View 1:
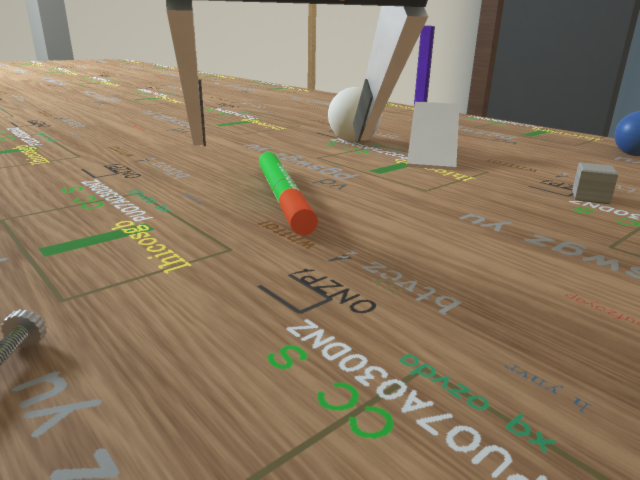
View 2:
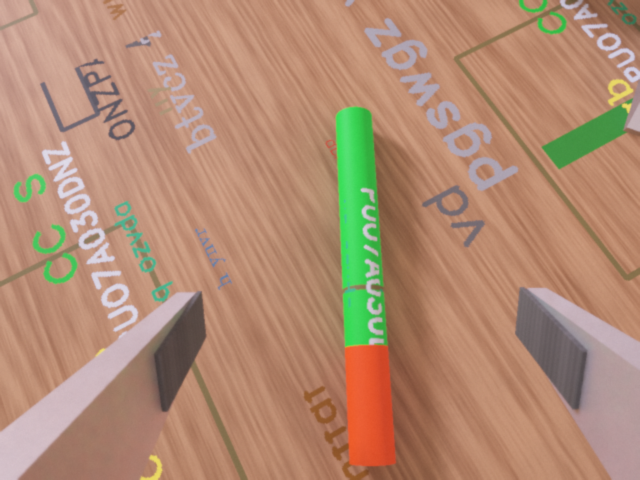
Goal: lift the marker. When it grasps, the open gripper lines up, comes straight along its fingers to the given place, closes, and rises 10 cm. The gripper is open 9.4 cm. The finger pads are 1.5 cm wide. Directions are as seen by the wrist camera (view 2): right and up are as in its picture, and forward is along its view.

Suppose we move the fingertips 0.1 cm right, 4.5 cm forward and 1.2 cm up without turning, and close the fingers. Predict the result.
It's held firmly, and lifts cleanly.

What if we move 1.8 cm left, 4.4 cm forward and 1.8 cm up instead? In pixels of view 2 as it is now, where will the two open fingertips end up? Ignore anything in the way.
(185, 252) and (425, 249)
